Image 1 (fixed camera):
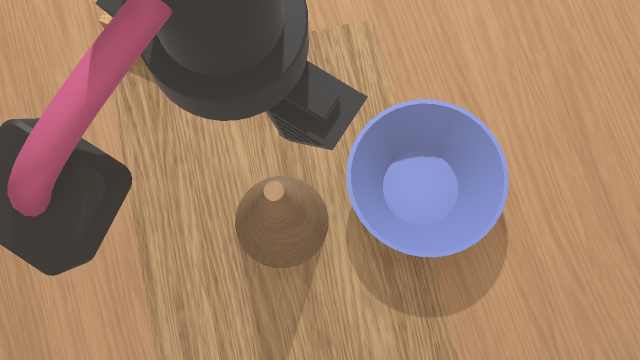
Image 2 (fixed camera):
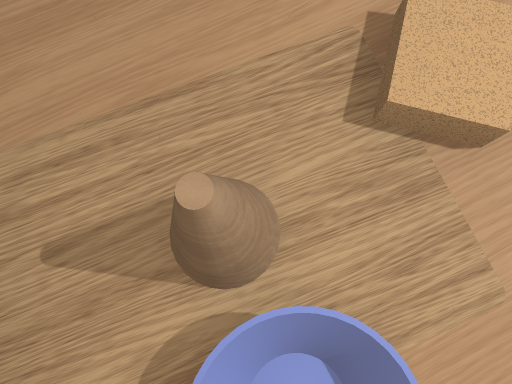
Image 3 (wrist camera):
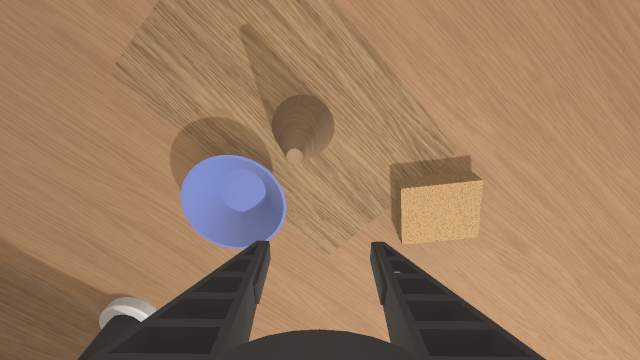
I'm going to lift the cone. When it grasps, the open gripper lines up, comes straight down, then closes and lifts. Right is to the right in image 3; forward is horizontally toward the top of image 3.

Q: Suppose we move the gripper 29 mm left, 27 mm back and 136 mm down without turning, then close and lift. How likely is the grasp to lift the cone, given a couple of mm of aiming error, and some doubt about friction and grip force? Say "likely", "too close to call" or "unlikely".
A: unlikely

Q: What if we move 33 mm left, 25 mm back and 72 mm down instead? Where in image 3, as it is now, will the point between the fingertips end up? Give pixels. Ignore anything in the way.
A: [279, 221]

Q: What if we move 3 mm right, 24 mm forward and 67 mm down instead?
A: [324, 165]
